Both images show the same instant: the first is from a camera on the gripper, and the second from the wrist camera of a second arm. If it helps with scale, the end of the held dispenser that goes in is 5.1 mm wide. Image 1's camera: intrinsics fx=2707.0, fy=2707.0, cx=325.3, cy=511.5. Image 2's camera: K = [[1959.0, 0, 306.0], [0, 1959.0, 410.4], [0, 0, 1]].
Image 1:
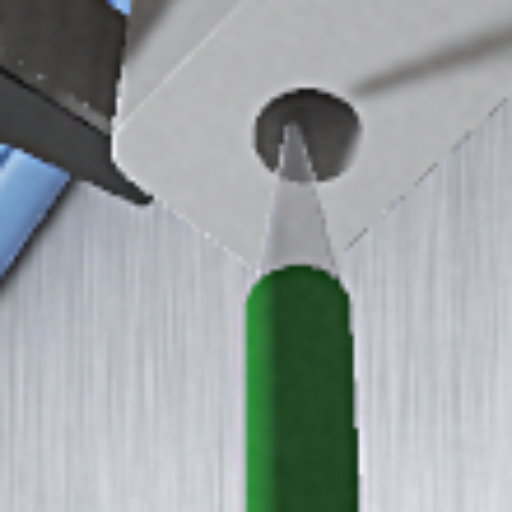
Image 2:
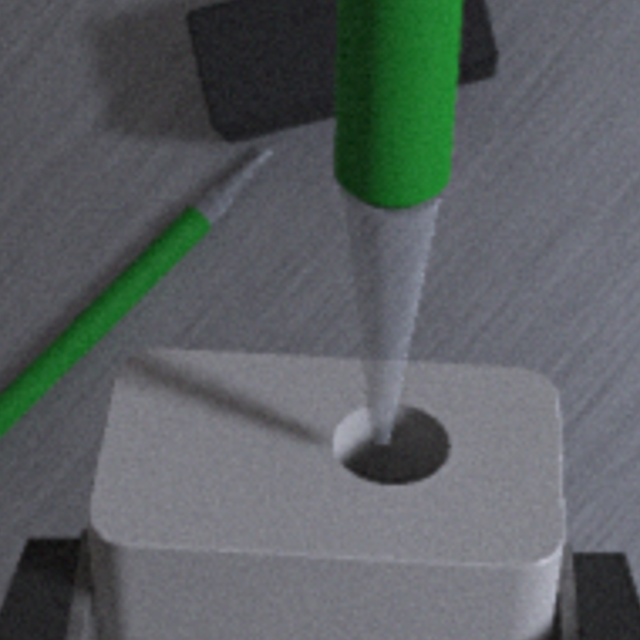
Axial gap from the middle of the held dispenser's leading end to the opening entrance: 1.9 mm
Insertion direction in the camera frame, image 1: [0.01, -0.64, 0.77]
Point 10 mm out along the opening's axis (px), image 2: (399, 312)

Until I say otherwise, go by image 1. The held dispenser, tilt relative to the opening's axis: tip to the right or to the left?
Left

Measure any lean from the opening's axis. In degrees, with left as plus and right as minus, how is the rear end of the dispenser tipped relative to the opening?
-2°
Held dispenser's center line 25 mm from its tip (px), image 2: (397, 56)
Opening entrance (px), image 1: (308, 136)
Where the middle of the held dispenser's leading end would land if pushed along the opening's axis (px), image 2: (379, 463)
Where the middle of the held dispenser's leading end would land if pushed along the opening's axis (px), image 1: (294, 114)
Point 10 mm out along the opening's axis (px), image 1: (305, 226)
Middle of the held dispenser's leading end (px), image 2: (380, 439)
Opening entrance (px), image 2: (391, 443)

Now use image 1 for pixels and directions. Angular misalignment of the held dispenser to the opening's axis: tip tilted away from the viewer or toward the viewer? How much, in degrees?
Toward, 1°

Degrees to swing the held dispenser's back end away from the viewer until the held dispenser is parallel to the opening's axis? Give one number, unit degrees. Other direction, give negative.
-1
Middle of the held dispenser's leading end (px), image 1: (293, 130)

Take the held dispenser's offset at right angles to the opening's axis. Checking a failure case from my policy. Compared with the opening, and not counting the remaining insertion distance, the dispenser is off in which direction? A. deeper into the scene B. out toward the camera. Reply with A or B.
B
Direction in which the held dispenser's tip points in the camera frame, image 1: [-0.02, -0.65, 0.76]
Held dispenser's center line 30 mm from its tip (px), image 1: (301, 441)

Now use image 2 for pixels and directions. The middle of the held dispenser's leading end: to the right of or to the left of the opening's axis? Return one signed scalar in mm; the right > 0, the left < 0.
-0.7

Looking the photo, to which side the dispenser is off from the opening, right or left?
Left
